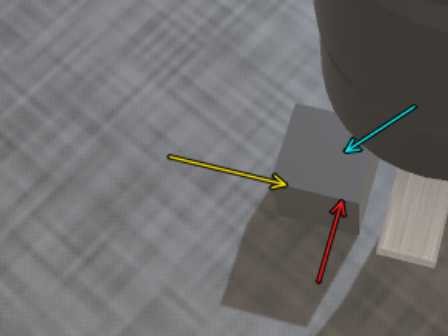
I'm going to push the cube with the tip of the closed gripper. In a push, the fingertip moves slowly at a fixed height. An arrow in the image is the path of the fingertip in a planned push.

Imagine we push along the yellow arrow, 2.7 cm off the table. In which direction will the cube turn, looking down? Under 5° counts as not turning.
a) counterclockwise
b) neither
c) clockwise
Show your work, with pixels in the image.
The push goes from [169, 156] to [285, 184].
In the image, it goes mostly right.
The center of mass is at [328, 170]. Projected to the push's height, it's at [327, 157].
The push's line passes below the center of mass.
Pushing right, below the center of mass, turns it counterclockwise.
Answer: a
